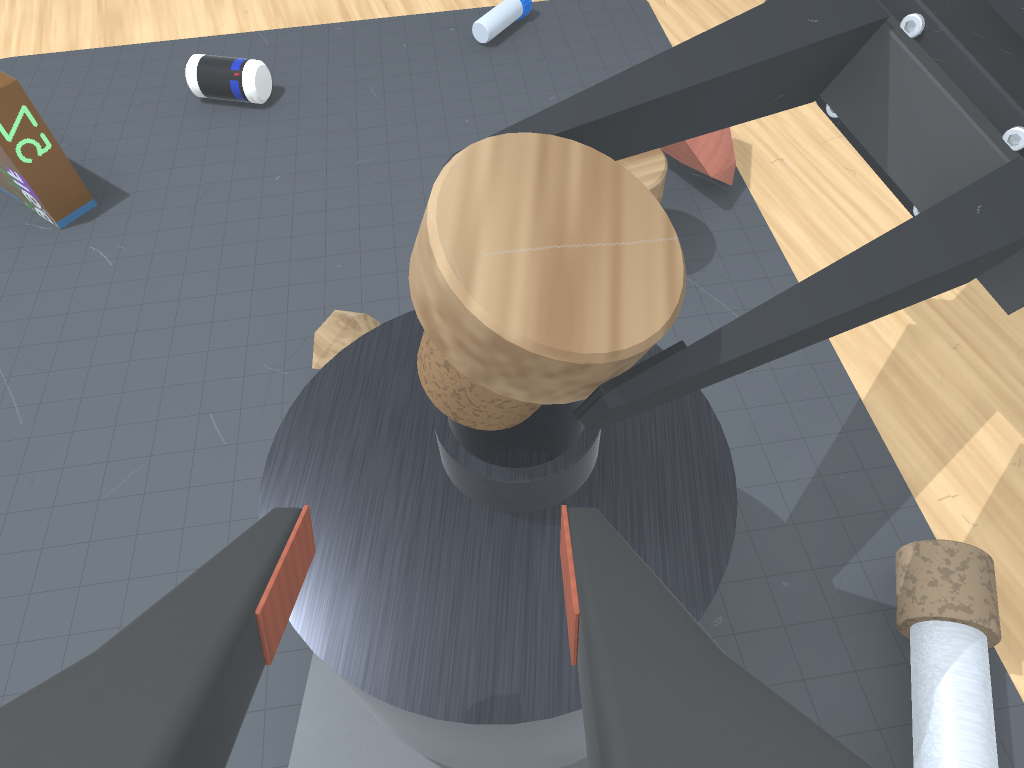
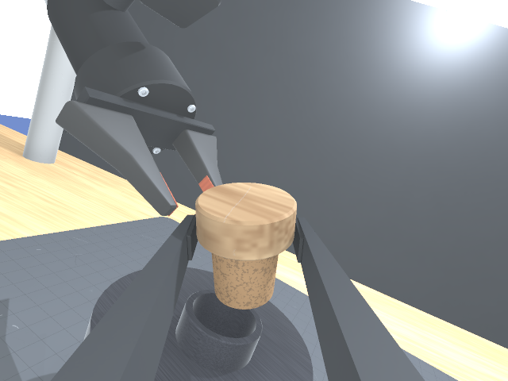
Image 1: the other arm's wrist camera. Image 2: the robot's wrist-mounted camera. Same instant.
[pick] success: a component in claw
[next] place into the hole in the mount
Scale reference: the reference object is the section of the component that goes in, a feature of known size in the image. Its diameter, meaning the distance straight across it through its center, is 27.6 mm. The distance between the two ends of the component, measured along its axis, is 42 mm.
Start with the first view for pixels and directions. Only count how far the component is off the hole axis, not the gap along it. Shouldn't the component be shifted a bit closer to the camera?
Yes

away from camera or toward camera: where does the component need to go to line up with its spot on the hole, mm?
toward camera, 1.5 mm

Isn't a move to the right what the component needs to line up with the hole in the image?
Yes

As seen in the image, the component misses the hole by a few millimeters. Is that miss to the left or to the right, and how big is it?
To the left, 6.1 mm

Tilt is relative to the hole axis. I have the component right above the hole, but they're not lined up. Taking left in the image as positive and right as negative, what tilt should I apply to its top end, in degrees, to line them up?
19°

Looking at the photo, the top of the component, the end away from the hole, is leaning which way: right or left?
right

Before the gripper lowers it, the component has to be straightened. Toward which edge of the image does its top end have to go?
Left

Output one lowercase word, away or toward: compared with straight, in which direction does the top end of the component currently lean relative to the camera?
toward

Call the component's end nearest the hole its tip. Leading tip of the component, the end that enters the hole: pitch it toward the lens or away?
Toward the lens
